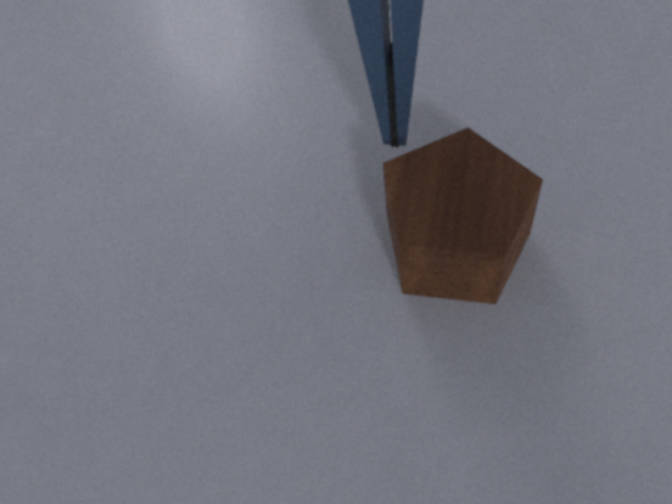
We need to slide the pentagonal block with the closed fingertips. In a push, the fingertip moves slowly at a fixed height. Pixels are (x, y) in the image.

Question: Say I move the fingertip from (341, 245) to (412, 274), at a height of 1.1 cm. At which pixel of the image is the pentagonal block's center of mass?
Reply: (457, 220)

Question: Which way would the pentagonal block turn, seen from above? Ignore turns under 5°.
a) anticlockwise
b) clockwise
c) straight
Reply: a
